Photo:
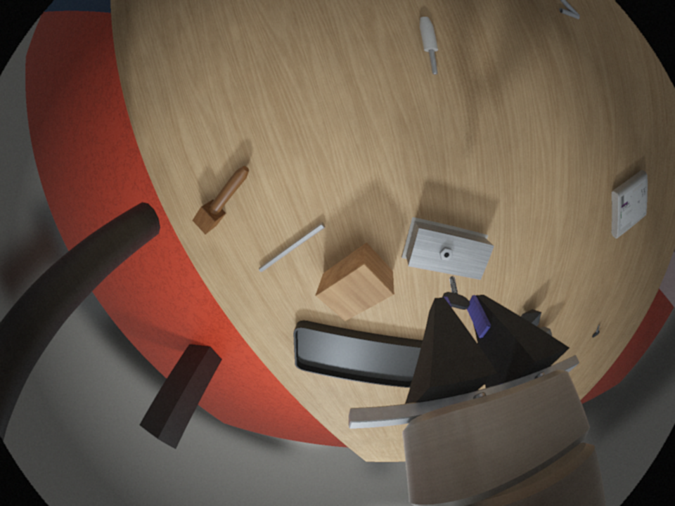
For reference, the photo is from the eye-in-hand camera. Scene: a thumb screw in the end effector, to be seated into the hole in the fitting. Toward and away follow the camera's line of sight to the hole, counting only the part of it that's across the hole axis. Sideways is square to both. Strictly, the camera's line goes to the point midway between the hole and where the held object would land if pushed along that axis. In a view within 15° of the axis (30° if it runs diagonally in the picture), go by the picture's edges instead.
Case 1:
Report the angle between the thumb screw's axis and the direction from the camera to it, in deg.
29
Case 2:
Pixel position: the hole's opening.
(446, 255)
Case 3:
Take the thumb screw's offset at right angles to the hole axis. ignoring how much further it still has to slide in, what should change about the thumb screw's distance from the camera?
make it closer
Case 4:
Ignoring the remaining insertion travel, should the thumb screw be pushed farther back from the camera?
No.
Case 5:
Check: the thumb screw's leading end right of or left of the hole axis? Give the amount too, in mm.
4.9 mm left
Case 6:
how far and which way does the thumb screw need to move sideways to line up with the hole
4.9 mm right
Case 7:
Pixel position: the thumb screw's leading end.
(452, 278)
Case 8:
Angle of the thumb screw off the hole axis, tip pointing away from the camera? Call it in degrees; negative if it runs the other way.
+7
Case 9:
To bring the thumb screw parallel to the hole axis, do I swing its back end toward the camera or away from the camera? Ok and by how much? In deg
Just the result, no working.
7° away
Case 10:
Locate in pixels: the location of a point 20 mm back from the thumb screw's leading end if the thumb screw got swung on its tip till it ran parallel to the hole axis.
(460, 295)
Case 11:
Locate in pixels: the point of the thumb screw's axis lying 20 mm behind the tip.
(455, 294)
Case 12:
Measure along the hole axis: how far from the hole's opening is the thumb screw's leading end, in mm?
21.0 mm
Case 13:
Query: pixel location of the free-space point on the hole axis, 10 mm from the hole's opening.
(450, 261)
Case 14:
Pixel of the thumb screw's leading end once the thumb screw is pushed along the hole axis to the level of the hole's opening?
(444, 264)
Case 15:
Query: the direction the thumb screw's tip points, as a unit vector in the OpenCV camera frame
[0.34, -0.40, 0.85]
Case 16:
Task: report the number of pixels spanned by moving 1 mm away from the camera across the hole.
1.2
